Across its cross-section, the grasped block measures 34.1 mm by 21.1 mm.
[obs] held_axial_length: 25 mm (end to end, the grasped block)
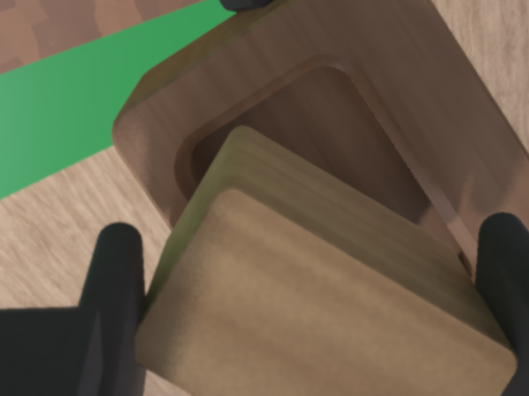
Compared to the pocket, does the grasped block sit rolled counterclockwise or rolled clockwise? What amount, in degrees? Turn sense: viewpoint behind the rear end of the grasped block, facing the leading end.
counterclockwise, 26.6°
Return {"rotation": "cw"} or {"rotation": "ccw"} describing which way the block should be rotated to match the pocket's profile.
{"rotation": "cw"}
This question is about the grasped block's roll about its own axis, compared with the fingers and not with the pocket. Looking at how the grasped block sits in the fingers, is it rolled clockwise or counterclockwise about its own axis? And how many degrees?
clockwise, 31.2°
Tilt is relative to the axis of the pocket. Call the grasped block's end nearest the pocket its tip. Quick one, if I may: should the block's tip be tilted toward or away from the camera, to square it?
Toward
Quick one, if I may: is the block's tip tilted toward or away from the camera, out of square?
Away
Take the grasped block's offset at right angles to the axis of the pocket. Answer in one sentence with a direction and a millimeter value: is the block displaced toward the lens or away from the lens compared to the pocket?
It is displaced 1.8 mm away from the lens.
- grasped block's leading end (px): [308, 250]
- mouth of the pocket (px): [333, 225]
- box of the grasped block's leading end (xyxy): [159, 119, 460, 381]
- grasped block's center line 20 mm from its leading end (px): [317, 330]
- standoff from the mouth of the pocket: 1.8 mm
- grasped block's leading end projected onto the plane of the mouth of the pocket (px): [306, 244]
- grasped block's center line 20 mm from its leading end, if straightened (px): [326, 337]
